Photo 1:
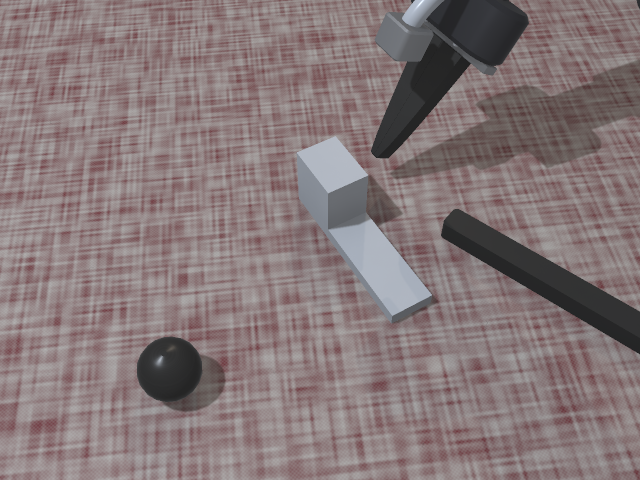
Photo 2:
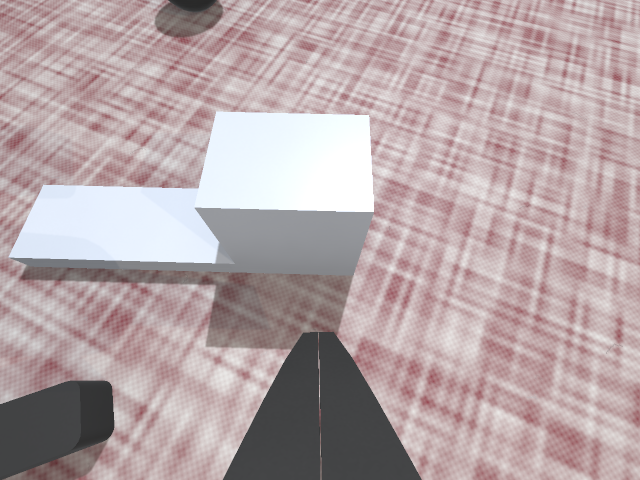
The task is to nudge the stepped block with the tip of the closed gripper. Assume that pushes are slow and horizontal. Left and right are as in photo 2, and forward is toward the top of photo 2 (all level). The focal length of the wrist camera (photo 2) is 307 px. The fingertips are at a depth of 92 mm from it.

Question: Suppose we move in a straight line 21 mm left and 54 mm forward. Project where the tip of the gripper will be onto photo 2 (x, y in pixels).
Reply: (261, 196)

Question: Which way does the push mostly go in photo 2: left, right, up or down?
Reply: up

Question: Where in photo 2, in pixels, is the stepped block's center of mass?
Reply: (247, 212)

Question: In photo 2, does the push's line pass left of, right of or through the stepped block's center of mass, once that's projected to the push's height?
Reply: Right of it

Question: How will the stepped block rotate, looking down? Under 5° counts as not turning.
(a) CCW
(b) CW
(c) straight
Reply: a
